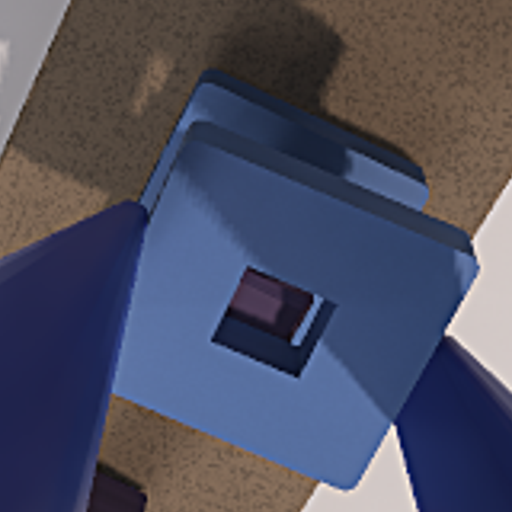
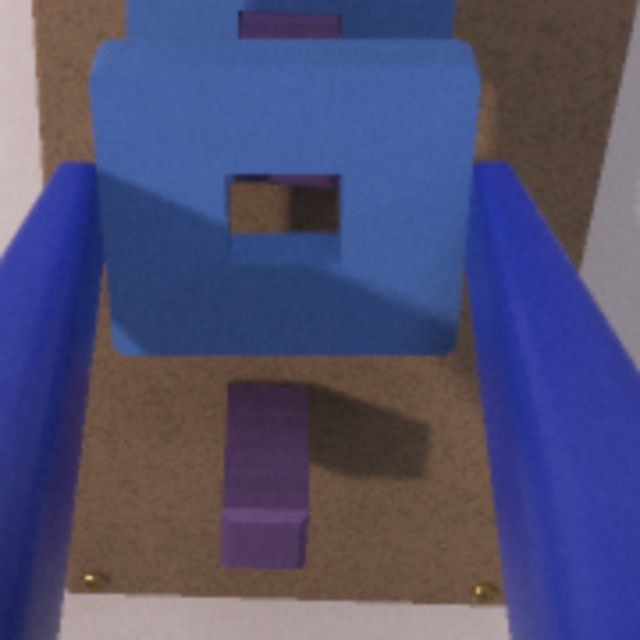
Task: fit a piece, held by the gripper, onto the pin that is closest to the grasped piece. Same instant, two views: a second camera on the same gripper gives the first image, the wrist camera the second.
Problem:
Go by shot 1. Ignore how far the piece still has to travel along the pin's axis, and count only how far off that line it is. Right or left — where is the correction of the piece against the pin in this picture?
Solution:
Left
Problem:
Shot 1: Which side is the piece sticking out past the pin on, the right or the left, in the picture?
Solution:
right
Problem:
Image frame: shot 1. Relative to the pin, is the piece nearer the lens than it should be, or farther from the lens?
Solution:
Nearer
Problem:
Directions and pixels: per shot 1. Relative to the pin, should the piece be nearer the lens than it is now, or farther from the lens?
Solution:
Farther
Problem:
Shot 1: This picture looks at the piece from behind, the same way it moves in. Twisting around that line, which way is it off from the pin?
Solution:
Counterclockwise.
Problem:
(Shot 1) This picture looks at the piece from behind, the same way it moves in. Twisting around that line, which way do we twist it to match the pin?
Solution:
Clockwise.
